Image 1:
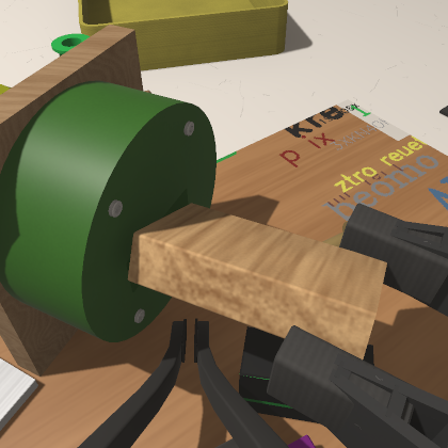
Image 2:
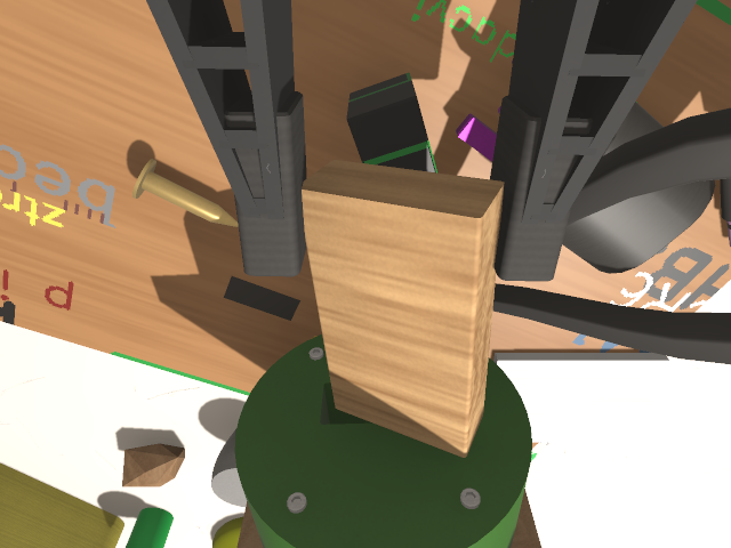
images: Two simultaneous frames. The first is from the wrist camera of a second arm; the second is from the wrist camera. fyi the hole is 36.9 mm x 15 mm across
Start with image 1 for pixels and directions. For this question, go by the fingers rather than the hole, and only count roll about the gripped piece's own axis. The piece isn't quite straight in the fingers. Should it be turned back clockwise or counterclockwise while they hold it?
It should be turned back counterclockwise, 27 degrees.
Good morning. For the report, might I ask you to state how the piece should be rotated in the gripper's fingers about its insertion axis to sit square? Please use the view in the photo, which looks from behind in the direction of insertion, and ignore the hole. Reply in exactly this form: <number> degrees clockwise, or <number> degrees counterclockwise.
27 degrees counterclockwise
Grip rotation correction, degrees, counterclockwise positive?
+27°
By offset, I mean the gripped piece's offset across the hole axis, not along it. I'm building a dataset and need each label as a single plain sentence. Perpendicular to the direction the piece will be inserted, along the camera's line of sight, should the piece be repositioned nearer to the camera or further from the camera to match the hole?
It should be repositioned further from the camera.
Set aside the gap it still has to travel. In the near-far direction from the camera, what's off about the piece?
It's too near the camera.
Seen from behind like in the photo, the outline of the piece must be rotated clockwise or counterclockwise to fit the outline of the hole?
counterclockwise
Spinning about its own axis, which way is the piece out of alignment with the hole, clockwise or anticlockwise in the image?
It's out clockwise.
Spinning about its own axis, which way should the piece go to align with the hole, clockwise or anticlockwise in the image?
It should go anticlockwise.
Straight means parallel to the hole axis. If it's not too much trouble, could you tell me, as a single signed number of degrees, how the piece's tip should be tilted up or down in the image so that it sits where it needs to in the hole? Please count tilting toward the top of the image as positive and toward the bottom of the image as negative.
+2°
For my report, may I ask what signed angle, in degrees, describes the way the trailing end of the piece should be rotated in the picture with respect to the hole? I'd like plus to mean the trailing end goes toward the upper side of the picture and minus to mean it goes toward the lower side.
-2°
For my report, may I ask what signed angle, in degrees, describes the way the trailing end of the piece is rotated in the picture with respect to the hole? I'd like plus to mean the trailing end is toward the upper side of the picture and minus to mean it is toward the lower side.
+2°
